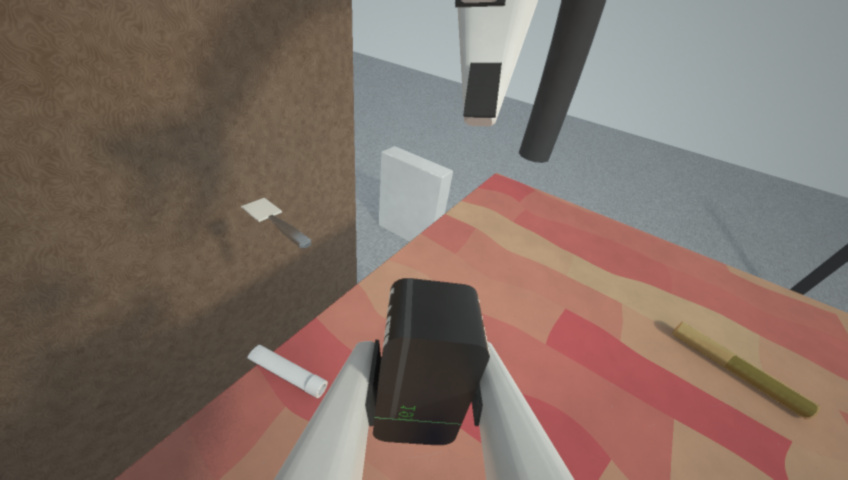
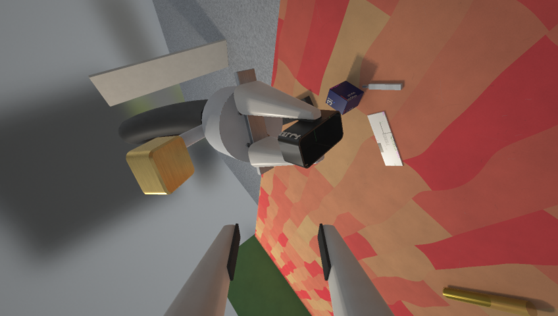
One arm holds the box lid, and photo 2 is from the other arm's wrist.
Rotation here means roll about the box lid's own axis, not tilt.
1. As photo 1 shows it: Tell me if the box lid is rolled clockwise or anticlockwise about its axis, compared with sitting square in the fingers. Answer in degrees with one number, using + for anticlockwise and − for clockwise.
-8.5
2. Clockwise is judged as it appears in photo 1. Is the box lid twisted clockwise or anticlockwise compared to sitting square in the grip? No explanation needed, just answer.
clockwise
